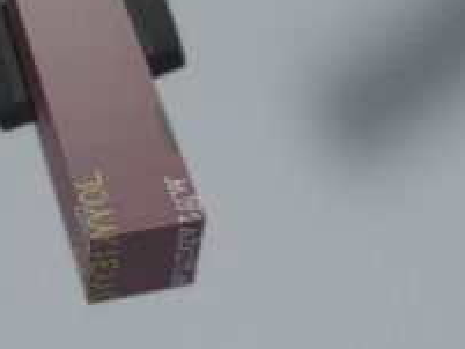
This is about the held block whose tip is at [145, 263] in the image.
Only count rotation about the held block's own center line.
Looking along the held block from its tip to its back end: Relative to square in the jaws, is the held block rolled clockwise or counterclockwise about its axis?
clockwise
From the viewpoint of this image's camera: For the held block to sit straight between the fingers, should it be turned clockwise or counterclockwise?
counterclockwise
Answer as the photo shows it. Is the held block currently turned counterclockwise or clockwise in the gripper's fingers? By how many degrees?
17 deg clockwise
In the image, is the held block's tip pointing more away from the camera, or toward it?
toward
